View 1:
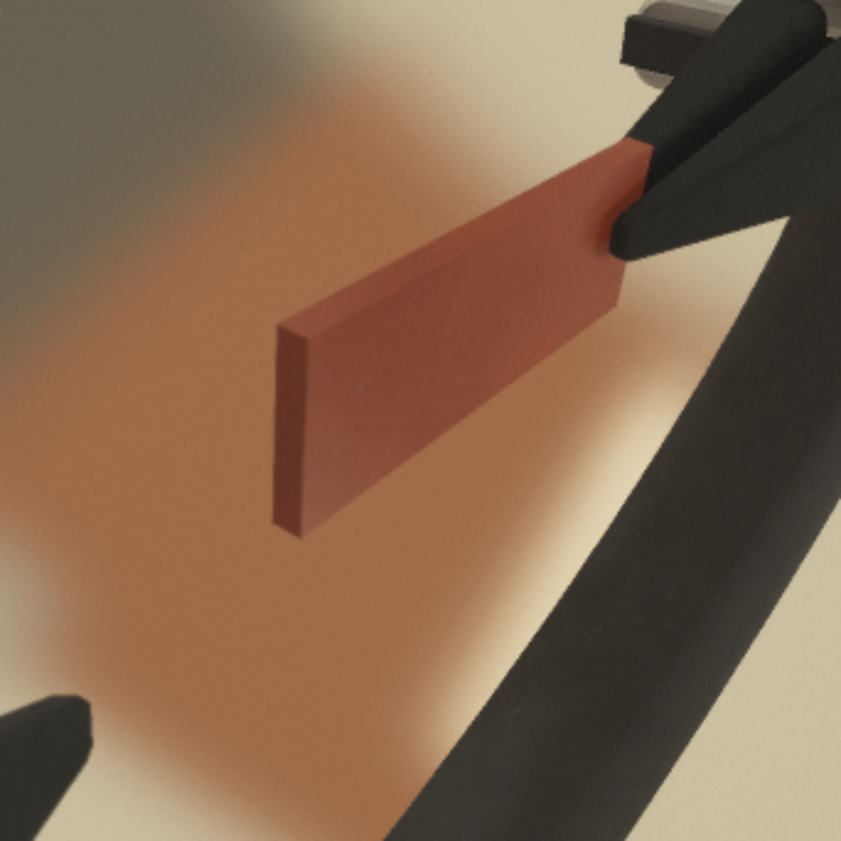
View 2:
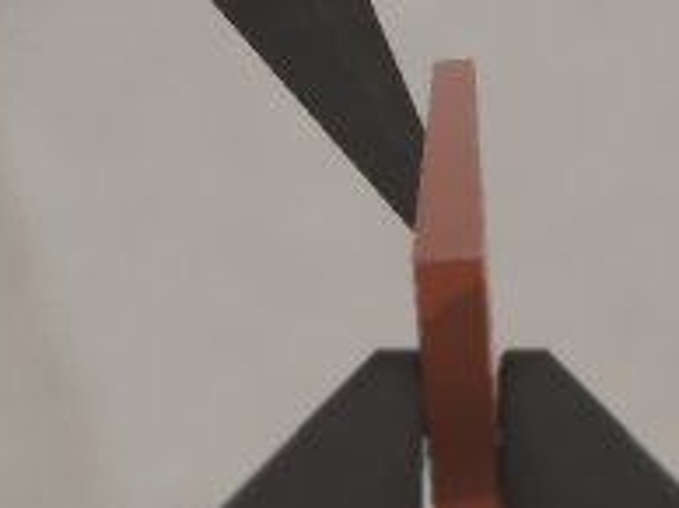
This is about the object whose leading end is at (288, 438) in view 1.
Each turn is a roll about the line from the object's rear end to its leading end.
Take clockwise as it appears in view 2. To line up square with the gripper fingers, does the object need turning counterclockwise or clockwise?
clockwise
